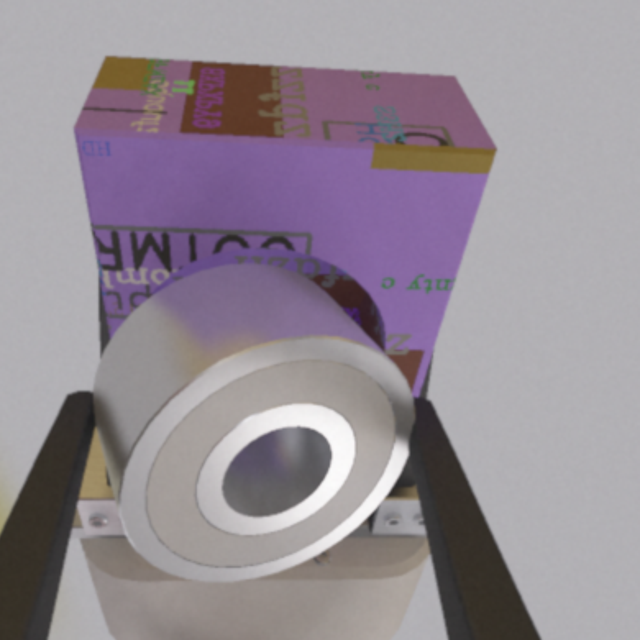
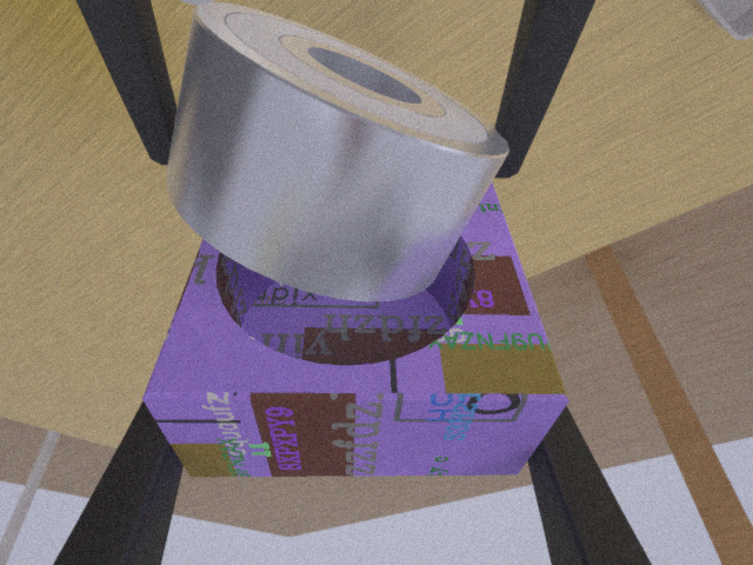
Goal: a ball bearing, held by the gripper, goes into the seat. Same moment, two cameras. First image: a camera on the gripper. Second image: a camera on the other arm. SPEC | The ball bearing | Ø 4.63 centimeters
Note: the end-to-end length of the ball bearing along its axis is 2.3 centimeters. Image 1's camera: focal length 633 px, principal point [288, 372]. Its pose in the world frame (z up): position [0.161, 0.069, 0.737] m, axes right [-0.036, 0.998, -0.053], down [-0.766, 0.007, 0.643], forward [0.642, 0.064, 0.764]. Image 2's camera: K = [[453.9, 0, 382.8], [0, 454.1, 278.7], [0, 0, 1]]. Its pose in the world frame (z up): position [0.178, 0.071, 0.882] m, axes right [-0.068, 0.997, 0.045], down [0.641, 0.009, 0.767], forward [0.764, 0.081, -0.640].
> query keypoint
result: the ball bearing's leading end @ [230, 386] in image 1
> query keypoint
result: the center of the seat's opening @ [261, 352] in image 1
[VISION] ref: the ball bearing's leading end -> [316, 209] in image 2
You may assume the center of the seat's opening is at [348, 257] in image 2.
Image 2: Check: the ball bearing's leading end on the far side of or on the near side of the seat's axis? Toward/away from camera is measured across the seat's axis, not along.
Far side
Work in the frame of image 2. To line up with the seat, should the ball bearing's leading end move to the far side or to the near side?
Near side
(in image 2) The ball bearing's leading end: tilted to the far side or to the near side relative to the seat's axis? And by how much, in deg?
10° to the near side
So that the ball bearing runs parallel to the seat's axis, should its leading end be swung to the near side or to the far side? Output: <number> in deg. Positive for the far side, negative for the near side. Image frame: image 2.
10
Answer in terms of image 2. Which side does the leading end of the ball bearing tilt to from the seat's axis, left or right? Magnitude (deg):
20° left
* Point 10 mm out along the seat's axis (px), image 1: [261, 392]
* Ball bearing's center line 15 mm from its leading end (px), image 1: [260, 440]
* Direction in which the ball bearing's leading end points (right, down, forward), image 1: [-0.38, -0.54, 0.75]
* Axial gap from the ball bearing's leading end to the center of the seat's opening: 10 mm
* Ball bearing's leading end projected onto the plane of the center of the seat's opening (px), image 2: [318, 253]
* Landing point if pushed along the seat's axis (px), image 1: [231, 347]
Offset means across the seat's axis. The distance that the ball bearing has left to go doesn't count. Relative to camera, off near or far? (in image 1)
Near
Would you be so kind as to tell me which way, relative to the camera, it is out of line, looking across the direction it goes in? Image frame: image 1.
Toward the camera
